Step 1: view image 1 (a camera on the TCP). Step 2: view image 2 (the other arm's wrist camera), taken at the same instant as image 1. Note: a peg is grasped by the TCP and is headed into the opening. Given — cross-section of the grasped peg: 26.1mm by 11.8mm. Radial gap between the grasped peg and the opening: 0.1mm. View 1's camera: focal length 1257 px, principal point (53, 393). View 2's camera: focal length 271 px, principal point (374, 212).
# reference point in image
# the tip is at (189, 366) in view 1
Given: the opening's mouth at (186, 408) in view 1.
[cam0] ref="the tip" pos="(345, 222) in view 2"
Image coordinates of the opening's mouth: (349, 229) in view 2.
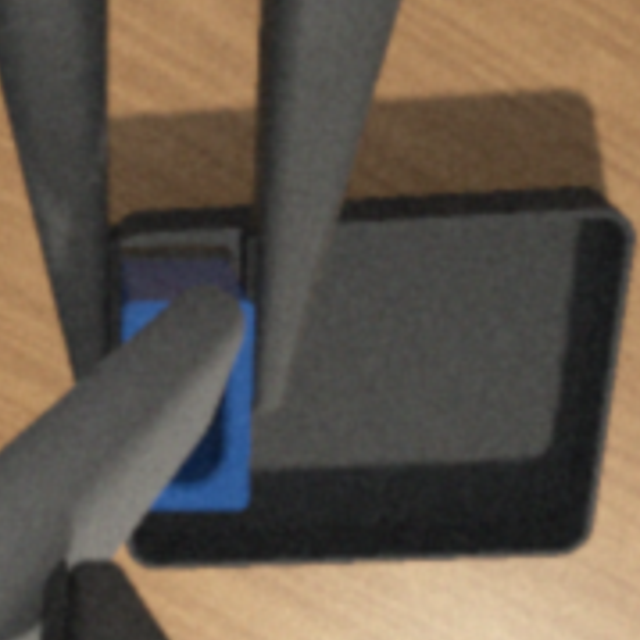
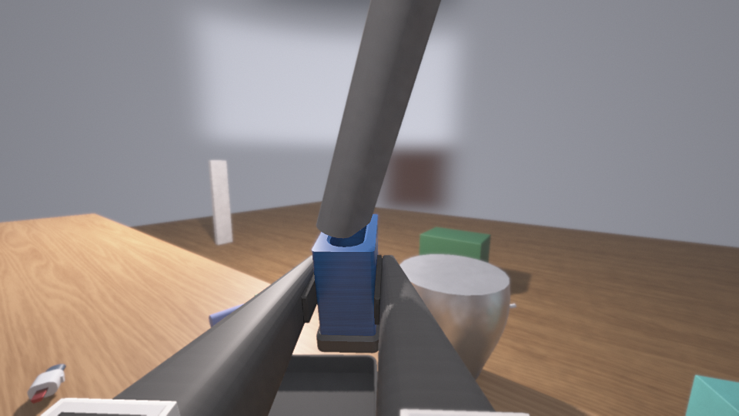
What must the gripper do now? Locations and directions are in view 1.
Tilt the peg's tail end 17 degrees to the right and 5 degrees away from the viewer, pivoting on its tip. Roll it 19 degrees anticlockwise, as seen from its tail end. Move the peg 2.1 mm to the left and 8.7 mm away from the viewer. Then push it straight in.
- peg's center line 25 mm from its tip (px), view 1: (146, 413)
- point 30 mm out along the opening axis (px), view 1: (202, 476)
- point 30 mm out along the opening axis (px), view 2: (345, 147)
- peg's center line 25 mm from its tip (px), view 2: (366, 149)
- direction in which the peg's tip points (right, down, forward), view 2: [-0.29, 0.89, 0.34]
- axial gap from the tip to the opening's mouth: 6.6 mm
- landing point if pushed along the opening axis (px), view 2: (346, 240)
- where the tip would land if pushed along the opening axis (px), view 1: (186, 354)
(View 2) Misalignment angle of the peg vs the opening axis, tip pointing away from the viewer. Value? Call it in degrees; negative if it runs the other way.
3
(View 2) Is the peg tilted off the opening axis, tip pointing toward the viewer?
no
